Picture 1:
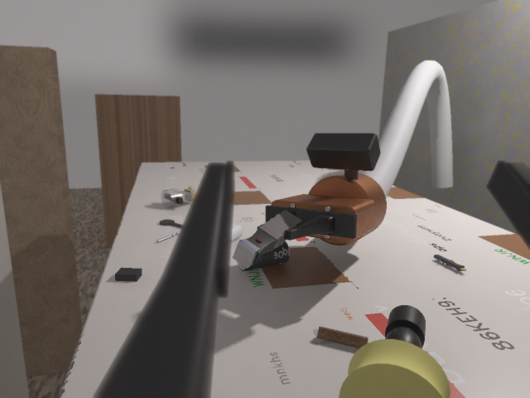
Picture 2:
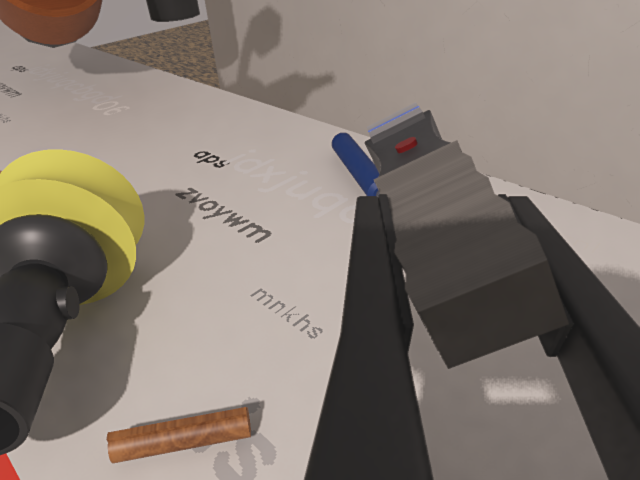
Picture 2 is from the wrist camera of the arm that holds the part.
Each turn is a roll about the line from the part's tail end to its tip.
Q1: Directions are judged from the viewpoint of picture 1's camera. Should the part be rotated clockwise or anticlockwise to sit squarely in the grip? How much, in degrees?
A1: Anticlockwise, 27.7°

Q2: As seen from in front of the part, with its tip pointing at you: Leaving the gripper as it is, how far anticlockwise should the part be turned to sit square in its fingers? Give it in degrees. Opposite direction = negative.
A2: 27.7

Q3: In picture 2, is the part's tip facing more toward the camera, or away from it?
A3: Away
